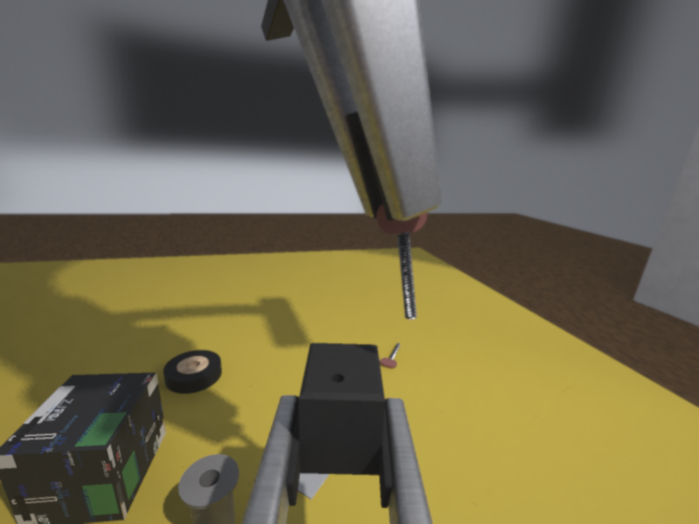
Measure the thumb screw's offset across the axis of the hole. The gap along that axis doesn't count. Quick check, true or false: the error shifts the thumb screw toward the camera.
False
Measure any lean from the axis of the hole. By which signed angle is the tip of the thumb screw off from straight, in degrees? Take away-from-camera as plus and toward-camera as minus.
-3°
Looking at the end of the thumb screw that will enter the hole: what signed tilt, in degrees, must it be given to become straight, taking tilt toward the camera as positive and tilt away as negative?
-3°
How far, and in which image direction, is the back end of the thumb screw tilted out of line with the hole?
10° to the left
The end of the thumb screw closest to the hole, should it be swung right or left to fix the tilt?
It should be swung left.
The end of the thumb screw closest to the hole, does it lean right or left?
It leans right.
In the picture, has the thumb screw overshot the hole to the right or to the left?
It has overshot to the right.
